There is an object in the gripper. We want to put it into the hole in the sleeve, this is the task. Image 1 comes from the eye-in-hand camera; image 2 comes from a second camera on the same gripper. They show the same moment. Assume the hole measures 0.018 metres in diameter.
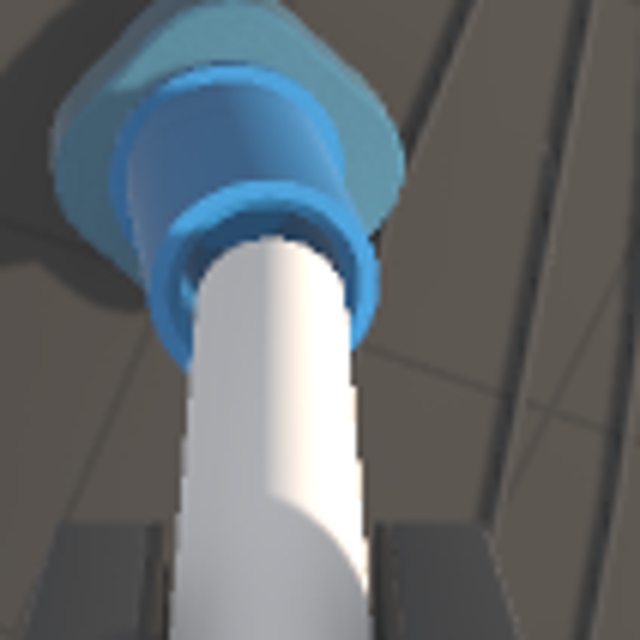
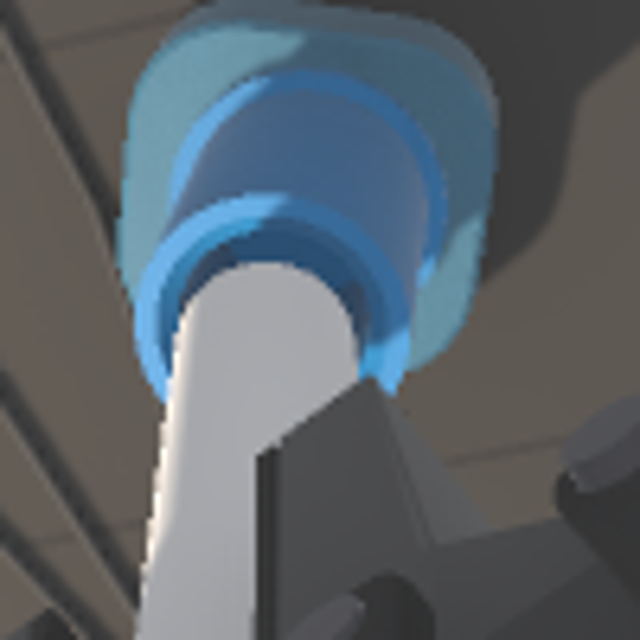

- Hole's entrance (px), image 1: [264, 289]
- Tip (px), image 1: [270, 308]
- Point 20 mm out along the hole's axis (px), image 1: [288, 363]
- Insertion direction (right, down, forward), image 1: [-0.13, -0.37, 0.92]
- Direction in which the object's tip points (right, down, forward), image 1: [0.00, -0.38, 0.93]
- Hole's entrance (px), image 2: [271, 329]
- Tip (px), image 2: [265, 349]
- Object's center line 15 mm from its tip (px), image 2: [264, 400]
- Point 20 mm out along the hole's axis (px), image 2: [247, 411]
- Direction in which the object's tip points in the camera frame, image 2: [0.00, -0.37, 0.93]
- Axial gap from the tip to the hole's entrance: 5 mm
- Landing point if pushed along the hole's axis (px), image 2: [271, 329]
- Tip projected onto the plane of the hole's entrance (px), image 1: [264, 289]

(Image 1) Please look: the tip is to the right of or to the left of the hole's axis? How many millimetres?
0 mm

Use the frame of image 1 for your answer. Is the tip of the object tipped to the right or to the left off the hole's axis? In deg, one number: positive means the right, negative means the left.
7

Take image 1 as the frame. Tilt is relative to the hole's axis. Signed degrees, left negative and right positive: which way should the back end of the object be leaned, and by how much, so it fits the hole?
+7°
